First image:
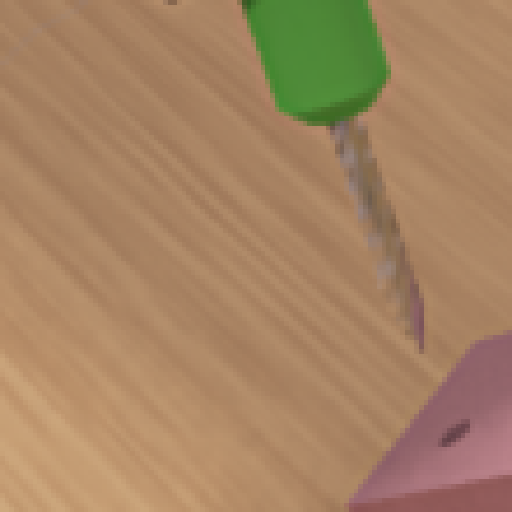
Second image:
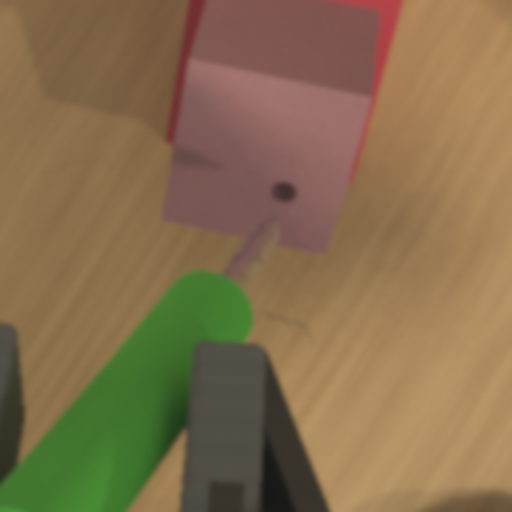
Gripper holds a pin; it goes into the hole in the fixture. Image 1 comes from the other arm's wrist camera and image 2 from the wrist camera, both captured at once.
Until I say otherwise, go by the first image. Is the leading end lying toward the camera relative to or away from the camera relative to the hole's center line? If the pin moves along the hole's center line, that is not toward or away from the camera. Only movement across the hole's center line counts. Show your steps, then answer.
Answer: The first image: leading end at [421, 351], hole at [455, 433]
The second image: leading end at [277, 217], hole at [283, 192]
Let g be the gap along the axis, d the offset away from the first image's camera, and s the offset to the right in the first image
s ≈ 2.2 mm
In the first image it looks 7.2 mm out along the axis: 0.94 g + 0.34 d = 7.2
In the second image it looks -0.1 mm across the axis (right is positive): -0.62 d - 0.78 s = -0.1
Solving: g = 8.6 mm, d = -2.6 mm
Answer: toward
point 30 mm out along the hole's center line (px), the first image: [242, 168]
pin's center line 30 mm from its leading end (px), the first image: [310, 19]
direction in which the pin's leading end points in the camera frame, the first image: [0.28, 0.90, 0.34]
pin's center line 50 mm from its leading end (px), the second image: [106, 446]
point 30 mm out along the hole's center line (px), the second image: [250, 366]
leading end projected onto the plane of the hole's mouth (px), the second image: [286, 172]
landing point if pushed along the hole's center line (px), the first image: [481, 426]
